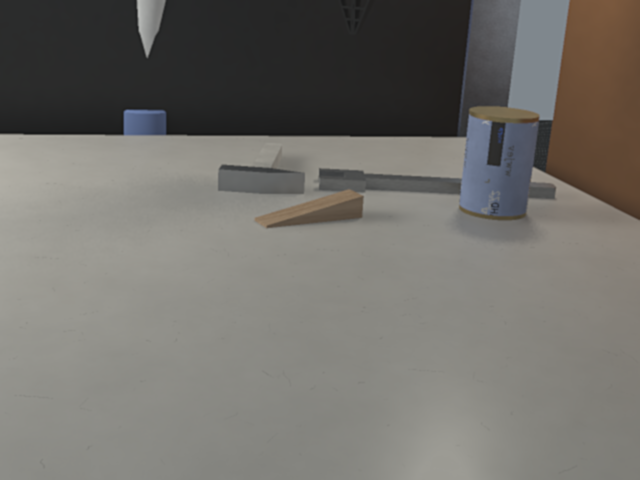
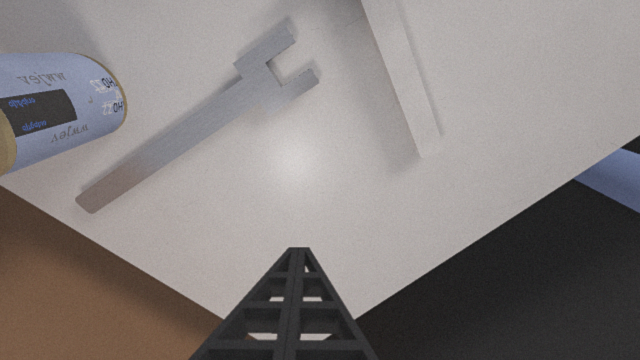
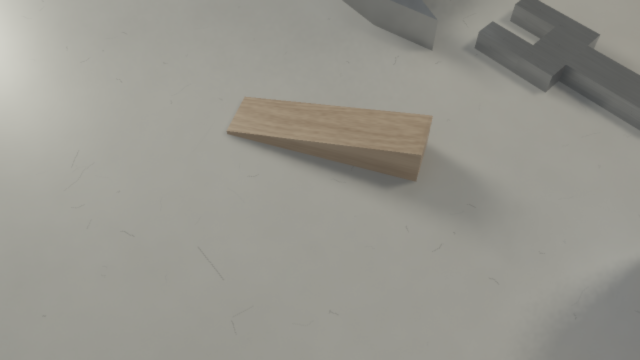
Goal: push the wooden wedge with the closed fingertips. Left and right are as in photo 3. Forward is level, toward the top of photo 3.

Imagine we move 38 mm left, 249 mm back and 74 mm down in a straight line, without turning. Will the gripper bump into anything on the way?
Yes.
